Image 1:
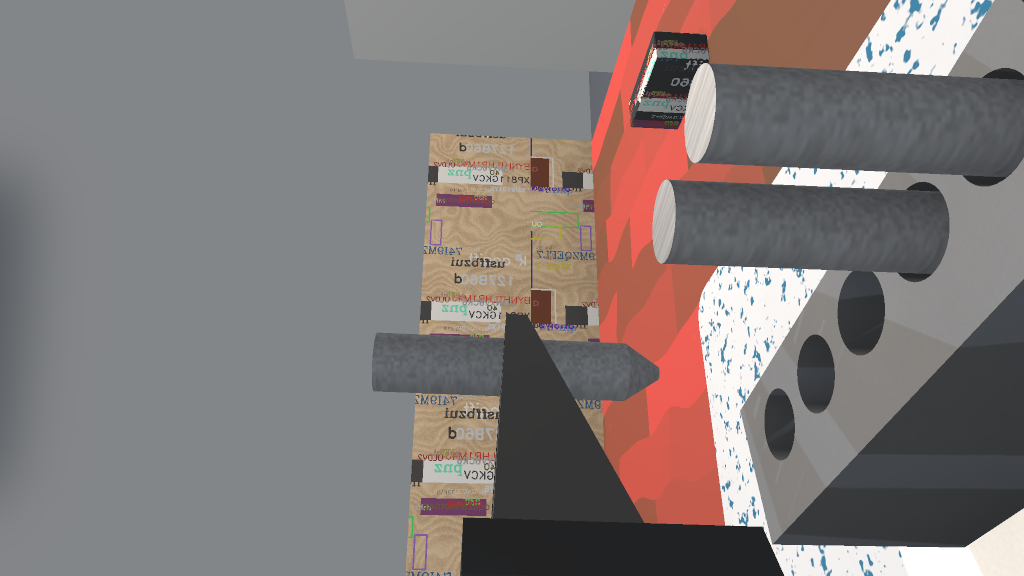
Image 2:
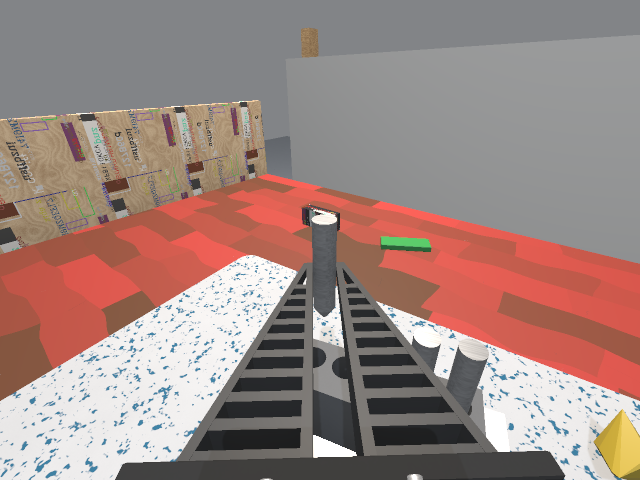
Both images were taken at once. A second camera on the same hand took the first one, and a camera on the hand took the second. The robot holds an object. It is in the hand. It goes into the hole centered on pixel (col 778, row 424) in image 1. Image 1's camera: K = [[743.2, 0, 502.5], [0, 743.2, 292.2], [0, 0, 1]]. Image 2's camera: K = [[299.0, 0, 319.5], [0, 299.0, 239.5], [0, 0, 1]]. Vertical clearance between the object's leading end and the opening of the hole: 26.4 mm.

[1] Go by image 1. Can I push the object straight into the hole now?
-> Not yet. Shift the object 10 mm down in the image and 3 mm towards the camera. Then guide it straight in.
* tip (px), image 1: [657, 373]
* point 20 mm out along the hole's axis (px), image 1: [689, 421]
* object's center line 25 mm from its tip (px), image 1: [546, 368]
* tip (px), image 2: [324, 315]
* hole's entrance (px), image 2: [313, 357]
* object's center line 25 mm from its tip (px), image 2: [324, 281]
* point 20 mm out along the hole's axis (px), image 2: [312, 333]
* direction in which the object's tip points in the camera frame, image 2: [0.01, 0.89, 0.46]
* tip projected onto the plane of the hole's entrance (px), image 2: [324, 346]
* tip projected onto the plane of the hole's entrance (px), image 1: [773, 376]

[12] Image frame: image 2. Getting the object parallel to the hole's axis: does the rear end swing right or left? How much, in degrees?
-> 0°
